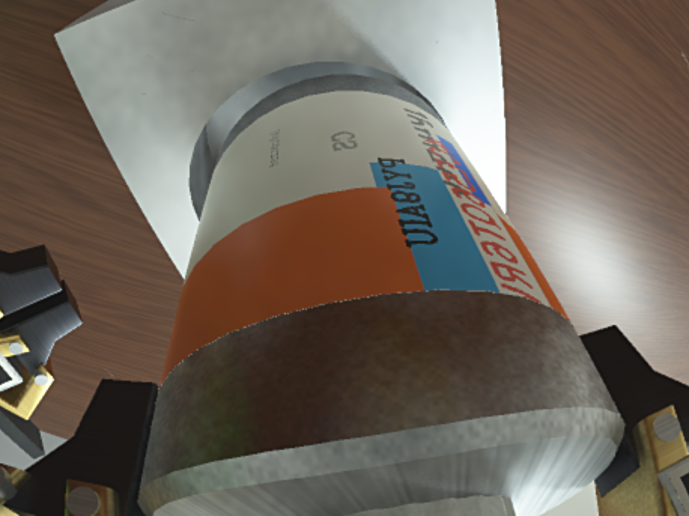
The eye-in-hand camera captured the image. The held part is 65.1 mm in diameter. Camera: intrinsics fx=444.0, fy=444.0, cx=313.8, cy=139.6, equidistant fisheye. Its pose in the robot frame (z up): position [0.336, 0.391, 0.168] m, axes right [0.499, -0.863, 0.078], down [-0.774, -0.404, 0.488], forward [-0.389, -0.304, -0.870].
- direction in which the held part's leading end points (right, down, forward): [-0.04, -0.46, 0.89]
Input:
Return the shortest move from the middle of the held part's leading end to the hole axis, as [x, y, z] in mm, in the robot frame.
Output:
[-2.9, 2.2, 0.0]
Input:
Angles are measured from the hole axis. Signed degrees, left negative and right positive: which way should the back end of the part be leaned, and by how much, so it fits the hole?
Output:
+2°
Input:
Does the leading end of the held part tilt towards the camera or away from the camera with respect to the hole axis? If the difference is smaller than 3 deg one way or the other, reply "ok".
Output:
ok
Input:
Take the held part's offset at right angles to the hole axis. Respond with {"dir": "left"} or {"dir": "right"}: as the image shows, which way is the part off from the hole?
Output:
{"dir": "right"}
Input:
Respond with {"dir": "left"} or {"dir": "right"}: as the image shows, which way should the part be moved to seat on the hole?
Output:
{"dir": "left"}
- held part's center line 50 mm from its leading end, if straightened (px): (371, 350)
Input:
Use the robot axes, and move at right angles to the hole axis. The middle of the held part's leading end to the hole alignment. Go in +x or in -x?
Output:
-x
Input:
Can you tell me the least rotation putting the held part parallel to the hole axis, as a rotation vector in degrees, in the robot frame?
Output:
[3, -1, 0]
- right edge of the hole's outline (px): (454, 165)
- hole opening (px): (325, 191)
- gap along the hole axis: 0.002 m
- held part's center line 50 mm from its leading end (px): (363, 345)
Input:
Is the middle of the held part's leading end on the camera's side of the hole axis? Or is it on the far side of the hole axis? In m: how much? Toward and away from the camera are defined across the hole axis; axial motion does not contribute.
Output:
camera's side, 0.001 m
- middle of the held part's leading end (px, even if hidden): (338, 190)
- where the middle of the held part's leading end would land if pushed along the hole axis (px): (337, 186)
